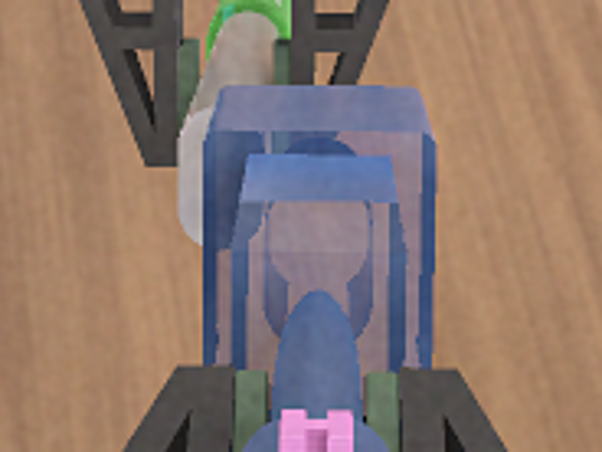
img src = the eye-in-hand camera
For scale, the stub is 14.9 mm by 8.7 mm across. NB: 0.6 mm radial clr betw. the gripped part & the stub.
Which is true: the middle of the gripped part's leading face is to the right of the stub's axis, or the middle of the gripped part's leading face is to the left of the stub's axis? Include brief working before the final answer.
Leading end at (318, 215), stub at (220, 178)
Gap along the axis ≈ 0.4 mm
Pushed straight on, it lands at (318, 214)
Its miss has a component of 97.8 px right
Scale that way ≈ 9.94 px/mm
Offset = 97.8 / 9.94 = 9.8 mm
Answer: right
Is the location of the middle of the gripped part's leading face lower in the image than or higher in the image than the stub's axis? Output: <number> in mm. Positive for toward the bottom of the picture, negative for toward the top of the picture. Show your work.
Leading end at (318, 215), stub at (220, 178)
Gap along the axis ≈ 0.4 mm
Pushed straight on, it lands at (318, 214)
Its miss has a component of 35.5 px toward the bottom of the picture
Scale that way ≈ 9.69 px/mm
Offset = 35.5 / 9.69 = 3.7 mm
Answer: 3.7
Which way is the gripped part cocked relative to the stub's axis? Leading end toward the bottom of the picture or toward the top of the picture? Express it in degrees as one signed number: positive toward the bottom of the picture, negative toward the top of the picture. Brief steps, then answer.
Leading end at (318, 215)
50 mm back along its center line: (316, 394)
If it were straight, that would be at (316, 394)
The difference has a component of 0.0 px toward the top of the picture
At about 13.28 px/mm, that's 0.0 / 13.28 = 0.0 mm
Its rear end leans asin(0.0 / 50) = 0° that way
Answer: 0
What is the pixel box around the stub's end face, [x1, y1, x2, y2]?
[177, 106, 264, 249]
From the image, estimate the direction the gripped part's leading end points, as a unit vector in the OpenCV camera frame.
[0.01, -0.15, 0.99]
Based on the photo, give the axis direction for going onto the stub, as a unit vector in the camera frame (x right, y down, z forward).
[0.01, -0.15, 0.99]
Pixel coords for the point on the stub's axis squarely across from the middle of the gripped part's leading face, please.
(220, 179)
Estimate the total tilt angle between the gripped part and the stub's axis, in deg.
0
